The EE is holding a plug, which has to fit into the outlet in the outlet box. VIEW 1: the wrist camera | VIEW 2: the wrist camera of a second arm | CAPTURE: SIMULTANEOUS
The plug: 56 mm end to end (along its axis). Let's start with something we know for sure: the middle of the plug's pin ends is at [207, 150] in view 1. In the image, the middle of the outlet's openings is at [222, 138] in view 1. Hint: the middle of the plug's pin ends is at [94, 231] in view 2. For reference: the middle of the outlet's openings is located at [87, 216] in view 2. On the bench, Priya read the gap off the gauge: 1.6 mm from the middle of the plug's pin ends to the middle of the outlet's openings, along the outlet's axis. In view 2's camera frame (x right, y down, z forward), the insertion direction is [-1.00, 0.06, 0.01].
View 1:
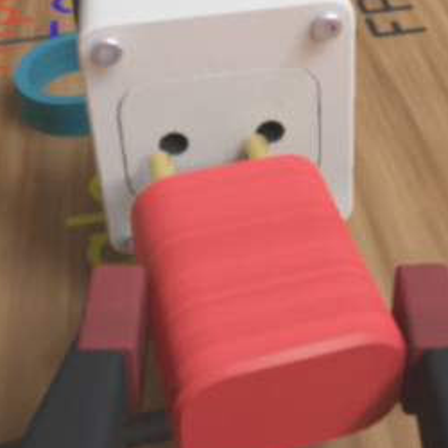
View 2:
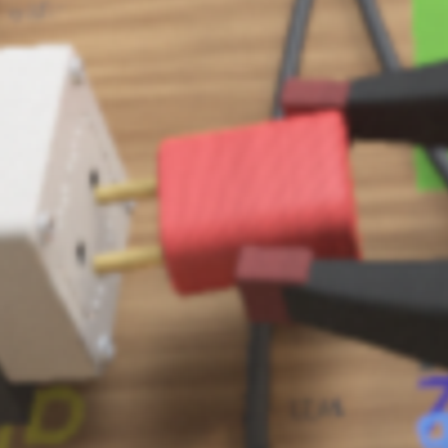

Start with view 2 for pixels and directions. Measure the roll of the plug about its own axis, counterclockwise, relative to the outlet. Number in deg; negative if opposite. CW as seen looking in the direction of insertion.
-2.5

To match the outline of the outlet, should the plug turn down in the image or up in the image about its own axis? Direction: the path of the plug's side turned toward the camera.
down

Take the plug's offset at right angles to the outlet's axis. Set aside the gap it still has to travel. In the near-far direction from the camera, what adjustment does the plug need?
Move it farther from the camera.

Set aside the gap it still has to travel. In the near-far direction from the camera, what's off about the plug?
It's too near the camera.

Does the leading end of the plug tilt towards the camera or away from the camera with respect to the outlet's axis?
towards

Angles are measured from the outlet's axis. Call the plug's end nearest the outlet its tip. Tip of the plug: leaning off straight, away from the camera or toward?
Toward

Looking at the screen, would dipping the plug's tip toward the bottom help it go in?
No
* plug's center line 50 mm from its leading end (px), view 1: [282, 369]
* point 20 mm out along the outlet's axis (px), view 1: [234, 212]
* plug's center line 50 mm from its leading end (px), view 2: [323, 192]
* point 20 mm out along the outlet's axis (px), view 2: [179, 210]
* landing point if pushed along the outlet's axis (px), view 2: [87, 231]
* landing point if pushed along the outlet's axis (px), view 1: [206, 144]

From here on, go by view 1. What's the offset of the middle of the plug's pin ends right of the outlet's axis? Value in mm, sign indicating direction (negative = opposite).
-3
